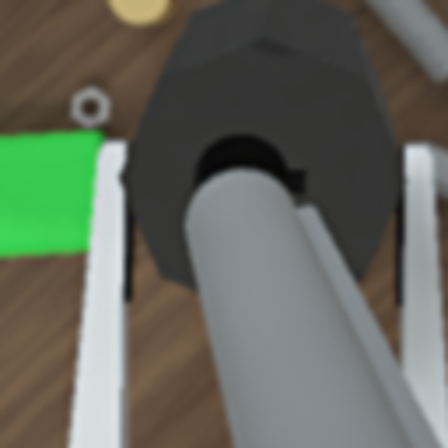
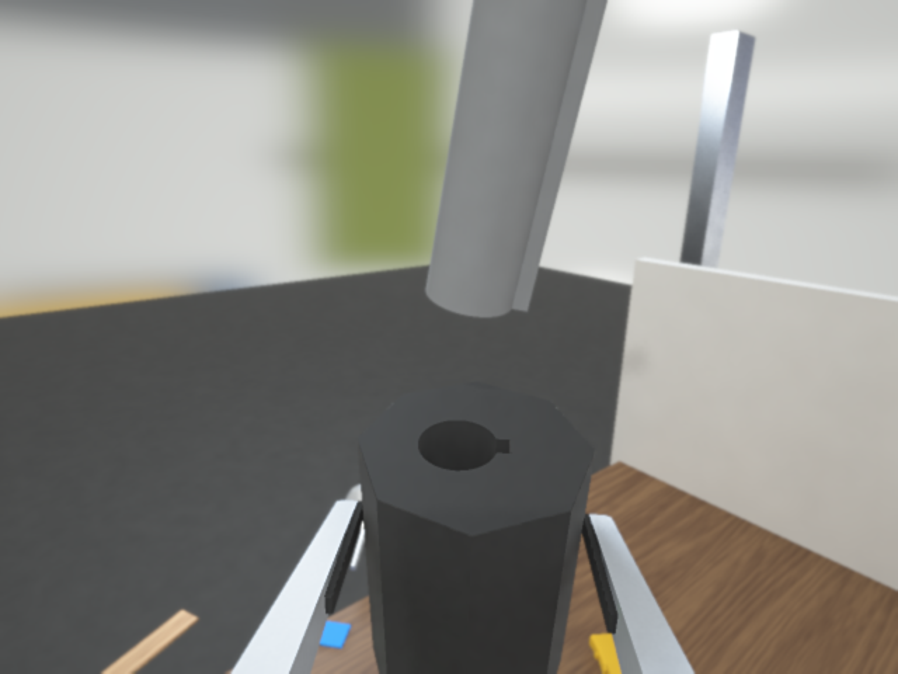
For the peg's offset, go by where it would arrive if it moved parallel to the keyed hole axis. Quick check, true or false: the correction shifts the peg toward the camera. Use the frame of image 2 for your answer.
True

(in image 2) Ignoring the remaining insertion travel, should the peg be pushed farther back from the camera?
No.

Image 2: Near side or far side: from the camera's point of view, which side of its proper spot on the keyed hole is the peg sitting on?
Far side

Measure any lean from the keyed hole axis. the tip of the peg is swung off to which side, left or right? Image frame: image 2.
left

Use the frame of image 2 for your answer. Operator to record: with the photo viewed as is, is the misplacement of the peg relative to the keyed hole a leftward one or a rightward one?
Rightward

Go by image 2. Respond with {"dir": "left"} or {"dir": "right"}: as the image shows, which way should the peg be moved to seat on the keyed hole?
{"dir": "left"}
